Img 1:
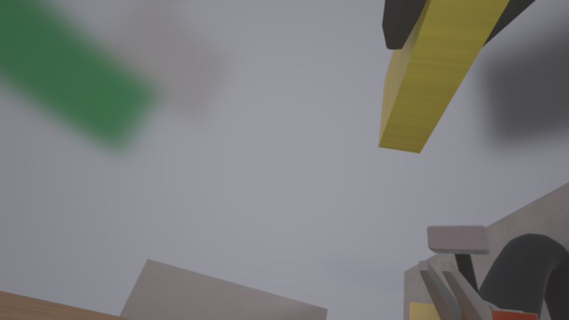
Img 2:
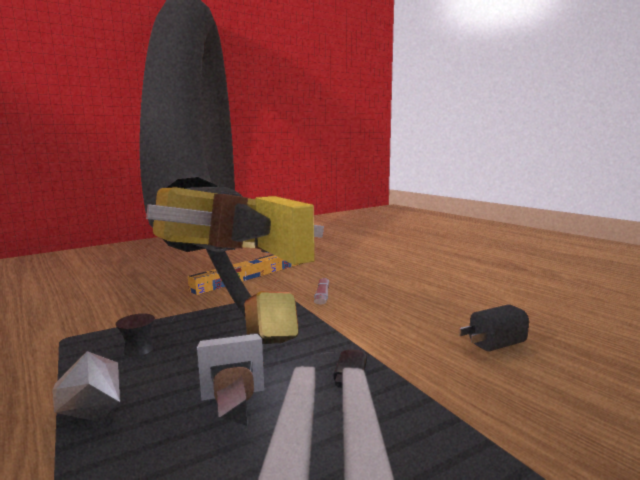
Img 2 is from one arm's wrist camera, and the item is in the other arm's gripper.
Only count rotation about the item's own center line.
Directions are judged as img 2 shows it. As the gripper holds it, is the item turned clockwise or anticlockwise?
anticlockwise

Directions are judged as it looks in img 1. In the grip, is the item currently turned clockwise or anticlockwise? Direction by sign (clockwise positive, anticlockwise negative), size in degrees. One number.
12.7

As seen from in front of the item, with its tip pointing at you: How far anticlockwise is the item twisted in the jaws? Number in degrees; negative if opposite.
12.7

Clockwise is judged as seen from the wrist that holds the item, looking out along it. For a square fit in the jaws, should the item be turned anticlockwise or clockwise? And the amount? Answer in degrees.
anticlockwise, 12.7°
